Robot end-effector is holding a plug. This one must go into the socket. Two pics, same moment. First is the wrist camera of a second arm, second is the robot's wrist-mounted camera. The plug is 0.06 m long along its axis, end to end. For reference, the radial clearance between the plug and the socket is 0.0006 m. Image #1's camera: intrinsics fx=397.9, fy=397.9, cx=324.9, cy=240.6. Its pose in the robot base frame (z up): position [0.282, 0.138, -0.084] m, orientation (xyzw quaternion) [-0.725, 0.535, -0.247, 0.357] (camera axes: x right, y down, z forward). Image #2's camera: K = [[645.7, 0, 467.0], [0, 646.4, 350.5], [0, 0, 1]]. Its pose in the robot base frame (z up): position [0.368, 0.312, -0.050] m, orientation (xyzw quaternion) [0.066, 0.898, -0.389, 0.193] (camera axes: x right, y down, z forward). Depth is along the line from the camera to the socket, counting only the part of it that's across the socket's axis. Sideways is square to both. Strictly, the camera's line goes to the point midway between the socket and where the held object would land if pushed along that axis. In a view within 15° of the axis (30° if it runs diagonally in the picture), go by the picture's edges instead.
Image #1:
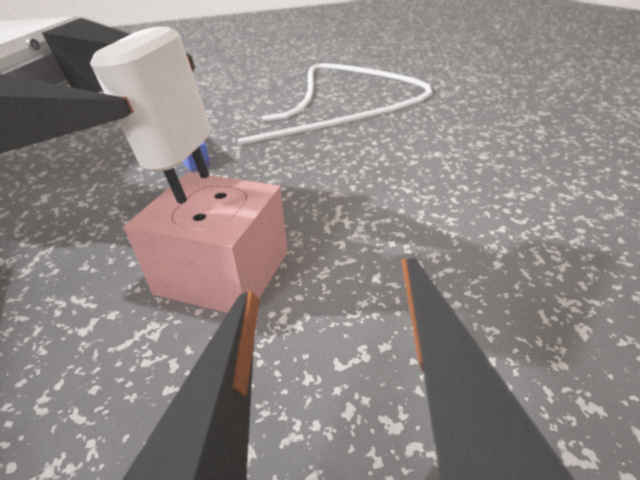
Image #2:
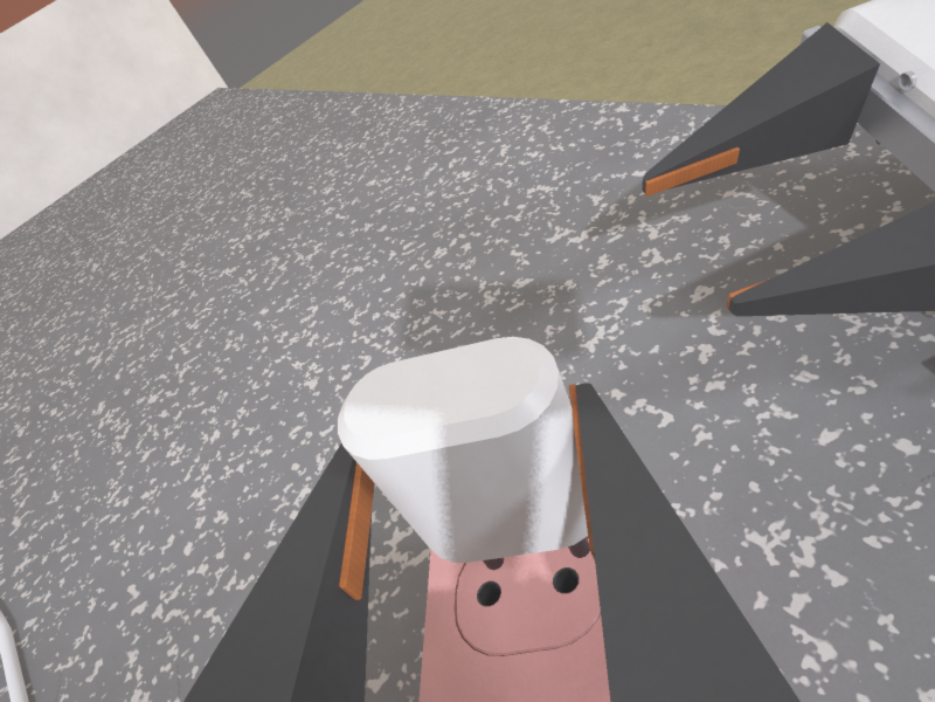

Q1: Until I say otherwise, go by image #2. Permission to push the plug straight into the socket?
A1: Not yet. Tilt the plug's back end 6 degrees farther from the camera, pivoting on its tip. Shift the plug 6.1 mm left and 4.2 mm farther from the camera. Then push it straight in.
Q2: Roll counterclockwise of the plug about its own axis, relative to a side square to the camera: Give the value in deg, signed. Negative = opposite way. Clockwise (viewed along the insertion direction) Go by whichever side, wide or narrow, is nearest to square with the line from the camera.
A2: -25
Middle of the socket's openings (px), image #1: [210, 206]
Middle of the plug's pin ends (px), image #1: [194, 188]
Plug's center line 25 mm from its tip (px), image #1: [173, 136]
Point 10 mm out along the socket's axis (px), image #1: [205, 187]
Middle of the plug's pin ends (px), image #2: [537, 555]
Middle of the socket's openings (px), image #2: [526, 587]
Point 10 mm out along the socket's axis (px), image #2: [511, 567]
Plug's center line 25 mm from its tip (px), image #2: [504, 499]
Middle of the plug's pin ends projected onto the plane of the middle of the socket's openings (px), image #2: [557, 583]
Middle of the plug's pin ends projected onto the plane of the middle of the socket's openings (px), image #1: [201, 214]
